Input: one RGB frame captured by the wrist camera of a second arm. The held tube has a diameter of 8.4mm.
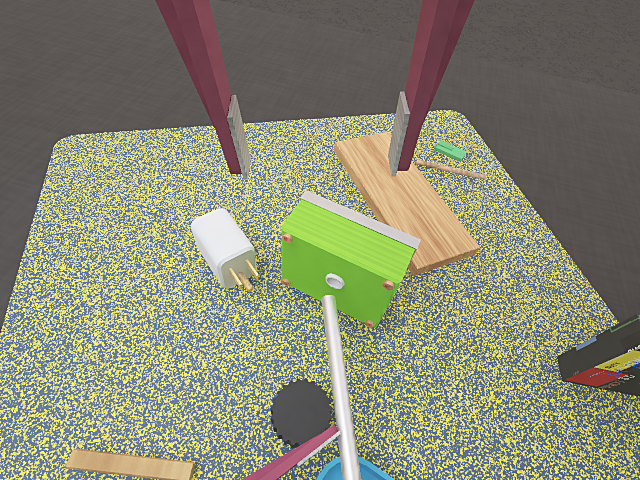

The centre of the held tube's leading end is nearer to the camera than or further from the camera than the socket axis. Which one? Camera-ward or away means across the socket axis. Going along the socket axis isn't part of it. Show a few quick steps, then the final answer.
Tip at (328,298), socket at (333,282)
Gap along the axis ≈ 12.4 mm
Pushed straight in, it lands at (337,282)
Its miss has a component of 1.9 px nearer to the camera
Scale that way ≈ 0.79 px/mm
Offset = 1.9 / 0.79 = 2.4 mm
So: Nearer

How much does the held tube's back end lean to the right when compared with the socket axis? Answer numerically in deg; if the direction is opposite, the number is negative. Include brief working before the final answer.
Tip at (328,298)
50 mm back along its center line: (339,384)
If it were straight, that would be at (286,373)
The difference has a component of 51.9 px to the right
At about 1.93 px/mm, that's 51.9 / 1.93 = 26.9 mm
Its back end leans asin(26.9 / 50) = 33° that way, so its tip points to the left
So: 33

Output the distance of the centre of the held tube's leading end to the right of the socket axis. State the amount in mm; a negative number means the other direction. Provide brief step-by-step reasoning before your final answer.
Tip at (328,298), socket at (333,282)
Gap along the axis ≈ 12.4 mm
Pushed straight in, it lands at (337,282)
Its miss has a component of 2.4 px to the right
Scale that way ≈ 1.61 px/mm
Offset = 2.4 / 1.61 = 1.5 mm
So: 1.5

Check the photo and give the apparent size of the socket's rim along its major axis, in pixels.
15 px

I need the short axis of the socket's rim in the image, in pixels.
8 px

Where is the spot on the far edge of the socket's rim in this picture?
(332,286)

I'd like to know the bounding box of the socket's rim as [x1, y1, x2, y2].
[327, 277, 340, 287]

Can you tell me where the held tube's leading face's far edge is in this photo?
(326,301)

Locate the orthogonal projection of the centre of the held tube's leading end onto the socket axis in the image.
(325,298)
